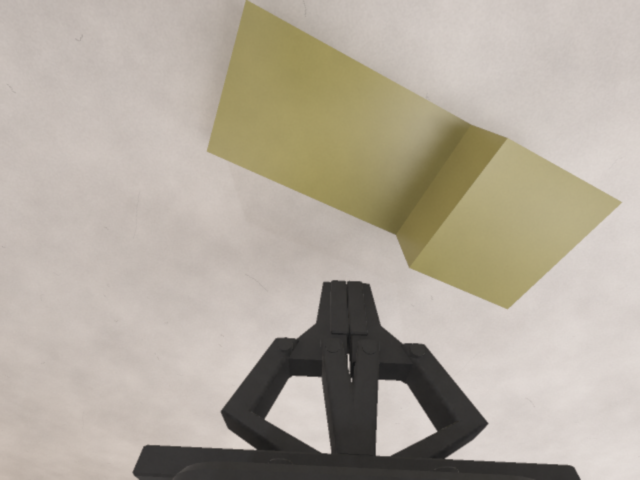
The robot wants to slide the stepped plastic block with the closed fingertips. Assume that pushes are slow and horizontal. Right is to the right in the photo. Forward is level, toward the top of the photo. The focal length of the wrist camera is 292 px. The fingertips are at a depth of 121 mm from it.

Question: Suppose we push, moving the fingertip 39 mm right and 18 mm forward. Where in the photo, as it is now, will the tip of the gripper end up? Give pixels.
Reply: [449, 257]

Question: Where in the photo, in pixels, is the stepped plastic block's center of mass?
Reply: [417, 178]

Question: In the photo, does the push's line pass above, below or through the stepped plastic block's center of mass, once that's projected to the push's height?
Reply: Below it

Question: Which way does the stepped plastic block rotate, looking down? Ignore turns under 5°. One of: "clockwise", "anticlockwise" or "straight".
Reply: anticlockwise

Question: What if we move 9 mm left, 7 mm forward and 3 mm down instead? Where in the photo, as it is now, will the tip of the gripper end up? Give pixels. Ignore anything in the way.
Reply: [324, 272]

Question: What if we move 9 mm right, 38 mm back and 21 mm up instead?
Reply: [366, 396]

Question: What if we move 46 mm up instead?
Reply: [353, 399]

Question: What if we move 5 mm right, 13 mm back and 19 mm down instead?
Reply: [353, 286]

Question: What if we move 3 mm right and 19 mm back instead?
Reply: [351, 324]

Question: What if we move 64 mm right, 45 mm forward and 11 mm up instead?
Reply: [567, 201]
